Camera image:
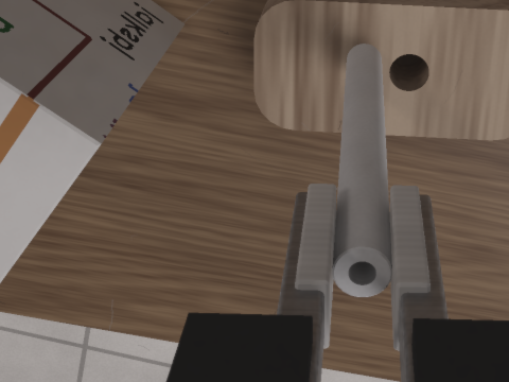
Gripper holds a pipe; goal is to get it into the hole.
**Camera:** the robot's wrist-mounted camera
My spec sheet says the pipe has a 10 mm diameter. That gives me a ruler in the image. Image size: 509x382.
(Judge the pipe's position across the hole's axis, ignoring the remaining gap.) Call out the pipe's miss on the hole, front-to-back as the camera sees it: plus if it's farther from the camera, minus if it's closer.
-4.8 mm

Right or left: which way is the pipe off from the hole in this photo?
It's off to the left.
